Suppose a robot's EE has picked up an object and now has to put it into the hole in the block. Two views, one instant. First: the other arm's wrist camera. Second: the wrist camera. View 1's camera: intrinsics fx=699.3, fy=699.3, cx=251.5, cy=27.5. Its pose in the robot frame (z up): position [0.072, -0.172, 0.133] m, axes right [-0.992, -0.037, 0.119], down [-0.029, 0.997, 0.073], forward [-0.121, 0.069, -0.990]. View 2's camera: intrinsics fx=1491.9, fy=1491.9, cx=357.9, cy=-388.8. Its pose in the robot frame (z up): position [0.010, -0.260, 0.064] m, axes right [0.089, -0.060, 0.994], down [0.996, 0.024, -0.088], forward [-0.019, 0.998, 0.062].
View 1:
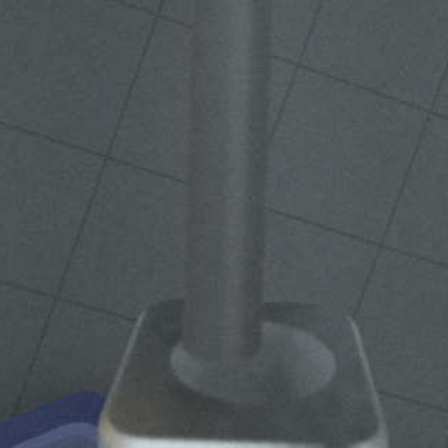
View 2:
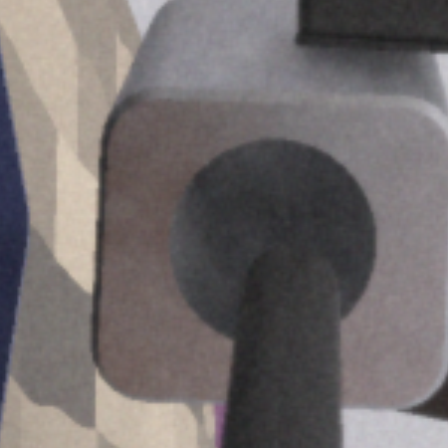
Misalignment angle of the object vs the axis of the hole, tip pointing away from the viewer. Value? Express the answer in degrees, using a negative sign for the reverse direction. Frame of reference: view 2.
-0.2
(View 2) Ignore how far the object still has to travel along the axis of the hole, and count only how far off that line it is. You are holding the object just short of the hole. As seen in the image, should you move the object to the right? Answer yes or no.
No
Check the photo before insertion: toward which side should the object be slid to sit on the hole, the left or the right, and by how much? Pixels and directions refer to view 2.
The left, 1.7 mm
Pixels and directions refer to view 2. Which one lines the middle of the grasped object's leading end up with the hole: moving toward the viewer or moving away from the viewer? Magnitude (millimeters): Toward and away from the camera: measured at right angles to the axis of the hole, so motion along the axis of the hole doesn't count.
Toward, 3.3 mm
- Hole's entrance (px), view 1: x=252, y=358
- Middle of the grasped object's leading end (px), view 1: x=222, y=342
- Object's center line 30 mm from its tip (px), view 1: x=230, y=63
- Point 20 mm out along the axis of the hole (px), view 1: x=258, y=176
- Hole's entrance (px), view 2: x=273, y=243
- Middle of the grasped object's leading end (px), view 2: x=290, y=295
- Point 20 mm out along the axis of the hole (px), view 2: x=263, y=353
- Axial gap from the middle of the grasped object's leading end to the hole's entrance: 2.4 mm
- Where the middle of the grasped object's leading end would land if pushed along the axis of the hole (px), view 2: x=290, y=283
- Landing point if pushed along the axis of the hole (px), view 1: x=221, y=364
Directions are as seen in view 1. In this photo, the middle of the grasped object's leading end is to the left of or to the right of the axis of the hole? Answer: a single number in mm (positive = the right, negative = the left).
-3.4
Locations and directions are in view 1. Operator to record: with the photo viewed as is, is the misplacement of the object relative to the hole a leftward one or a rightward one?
Leftward
